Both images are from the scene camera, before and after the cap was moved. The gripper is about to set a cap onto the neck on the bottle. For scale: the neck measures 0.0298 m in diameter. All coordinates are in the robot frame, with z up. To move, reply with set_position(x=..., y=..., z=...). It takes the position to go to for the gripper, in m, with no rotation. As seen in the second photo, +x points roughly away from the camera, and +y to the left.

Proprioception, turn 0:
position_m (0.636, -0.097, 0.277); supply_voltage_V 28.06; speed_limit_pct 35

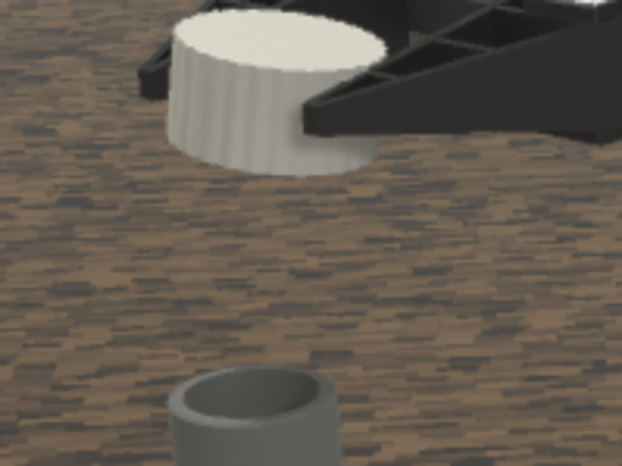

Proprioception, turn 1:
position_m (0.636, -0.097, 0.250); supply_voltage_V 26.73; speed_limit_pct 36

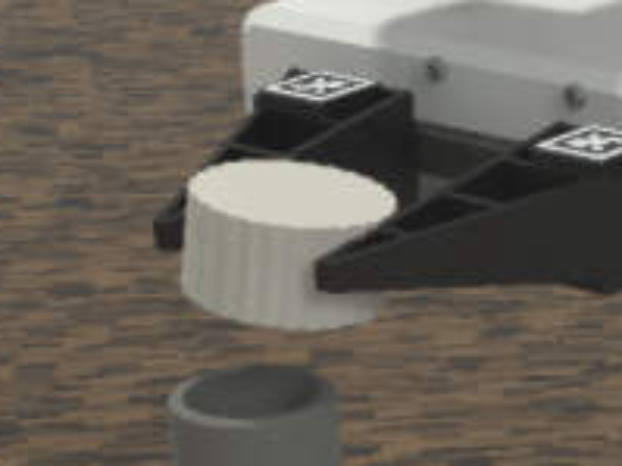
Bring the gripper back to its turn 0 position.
set_position(x=0.636, y=-0.097, z=0.277)
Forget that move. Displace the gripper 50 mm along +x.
set_position(x=0.686, y=-0.097, z=0.250)
